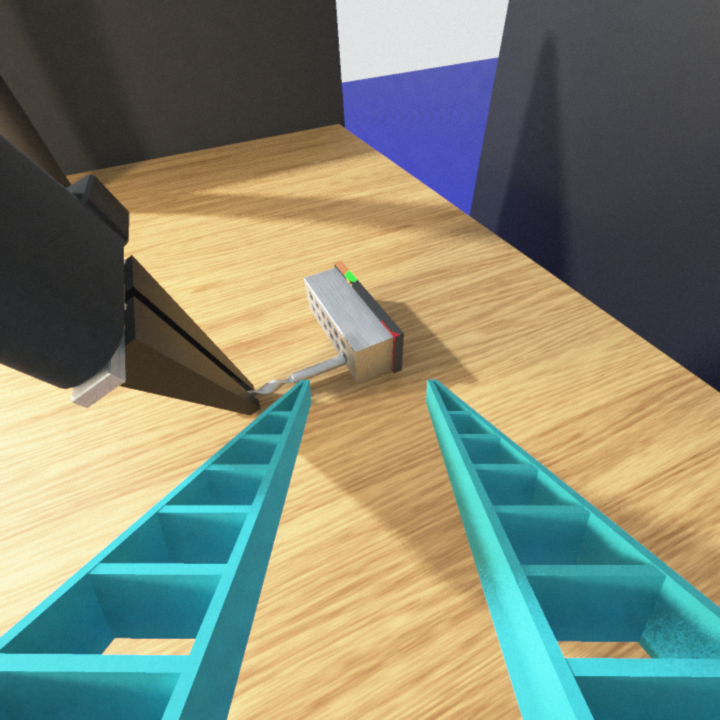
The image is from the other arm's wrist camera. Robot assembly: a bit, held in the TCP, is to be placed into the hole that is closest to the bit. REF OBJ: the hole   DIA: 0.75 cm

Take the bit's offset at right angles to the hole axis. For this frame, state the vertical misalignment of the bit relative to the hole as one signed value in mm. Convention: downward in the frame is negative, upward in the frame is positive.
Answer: -2.1 mm
